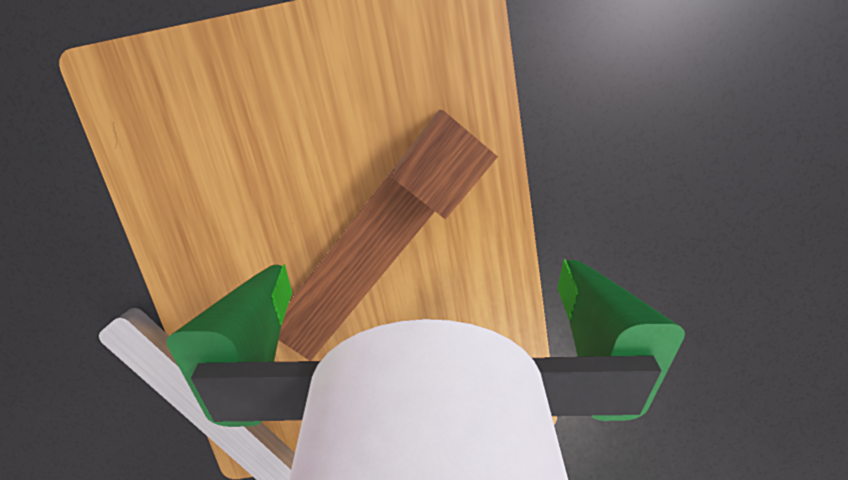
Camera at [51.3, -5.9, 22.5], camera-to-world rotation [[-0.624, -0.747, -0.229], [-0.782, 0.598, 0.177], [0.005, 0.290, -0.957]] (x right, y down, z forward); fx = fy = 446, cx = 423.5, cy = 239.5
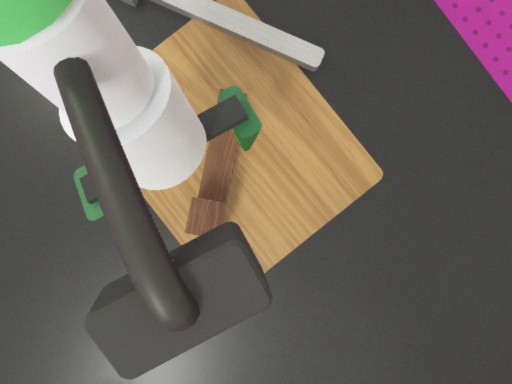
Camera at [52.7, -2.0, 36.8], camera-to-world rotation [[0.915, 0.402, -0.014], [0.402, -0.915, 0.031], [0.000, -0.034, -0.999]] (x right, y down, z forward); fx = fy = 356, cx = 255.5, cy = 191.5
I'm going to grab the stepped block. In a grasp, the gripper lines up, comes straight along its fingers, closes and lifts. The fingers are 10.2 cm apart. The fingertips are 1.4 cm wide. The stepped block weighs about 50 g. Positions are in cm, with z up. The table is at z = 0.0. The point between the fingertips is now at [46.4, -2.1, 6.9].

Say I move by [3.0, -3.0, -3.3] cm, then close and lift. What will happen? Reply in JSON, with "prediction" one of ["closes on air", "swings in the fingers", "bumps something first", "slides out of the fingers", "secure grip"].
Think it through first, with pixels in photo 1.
Open fingertips: [313, 155] and [556, 151]
Their height above the table: 3.6 cm
Way in: clear.
The fingers overlap it by 1.2 cm from their tips.
Width at the pads: 4.2 cm
Once gripped, the pads press on it head-on.
Weight: about 50 g
Center of mass: [395, 215]
The pads can hold that.
Answer: {"prediction": "secure grip"}

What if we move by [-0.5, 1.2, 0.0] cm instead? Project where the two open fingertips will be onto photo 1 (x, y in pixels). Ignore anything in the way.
[275, 304] and [541, 300]

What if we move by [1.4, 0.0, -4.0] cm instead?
[291, 222] and [516, 219]

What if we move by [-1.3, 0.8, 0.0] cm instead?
[297, 314] and [562, 310]

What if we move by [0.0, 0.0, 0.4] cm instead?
[286, 282] and [563, 277]

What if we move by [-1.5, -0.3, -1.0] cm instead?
[326, 291] and [579, 287]

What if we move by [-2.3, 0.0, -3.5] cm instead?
[344, 286] and [565, 282]

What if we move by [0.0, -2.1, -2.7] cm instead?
[342, 225] and [582, 222]
